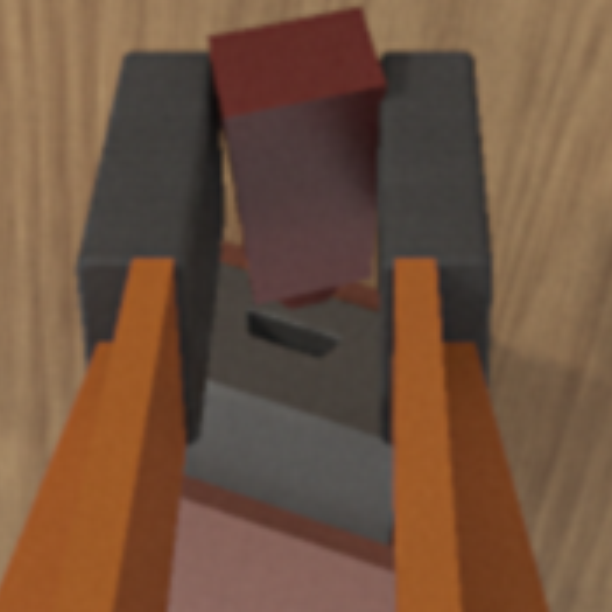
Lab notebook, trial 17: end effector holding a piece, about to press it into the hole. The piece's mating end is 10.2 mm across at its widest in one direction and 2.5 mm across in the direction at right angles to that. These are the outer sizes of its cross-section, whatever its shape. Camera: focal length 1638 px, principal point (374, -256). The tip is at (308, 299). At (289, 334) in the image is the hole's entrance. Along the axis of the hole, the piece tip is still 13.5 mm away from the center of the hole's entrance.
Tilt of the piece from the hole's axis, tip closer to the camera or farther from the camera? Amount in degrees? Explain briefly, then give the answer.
If it were straight, the piece would be seen about 38° from end-on
It's seen about 29° from end-on
Its rear end leans 38 - 29 = 9° closer to the camera, so its tip points farther from the camera
Answer: Farther, 9°
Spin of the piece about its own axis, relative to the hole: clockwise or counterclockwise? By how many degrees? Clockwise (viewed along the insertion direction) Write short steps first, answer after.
Across its tip, its midline runs from (283, 305) to (332, 294)
Matched to the hole, that would run from (284, 292) to (331, 307)
So it's rolled about 32° counterclockwise
Answer: Counterclockwise, 32°
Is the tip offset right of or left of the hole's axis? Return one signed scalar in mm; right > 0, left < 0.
1.5
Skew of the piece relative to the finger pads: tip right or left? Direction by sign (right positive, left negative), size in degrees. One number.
0
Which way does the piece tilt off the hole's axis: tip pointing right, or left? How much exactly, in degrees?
Right, 5°
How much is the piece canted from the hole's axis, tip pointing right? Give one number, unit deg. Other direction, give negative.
5
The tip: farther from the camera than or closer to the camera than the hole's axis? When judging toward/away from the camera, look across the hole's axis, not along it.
Closer
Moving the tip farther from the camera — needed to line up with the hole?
Yes
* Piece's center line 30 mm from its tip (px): (298, 123)
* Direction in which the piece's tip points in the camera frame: [0.00, 0.74, 0.67]
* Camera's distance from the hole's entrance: 18.6 cm
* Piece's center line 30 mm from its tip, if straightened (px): (331, 81)
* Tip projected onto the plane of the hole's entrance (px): (298, 384)
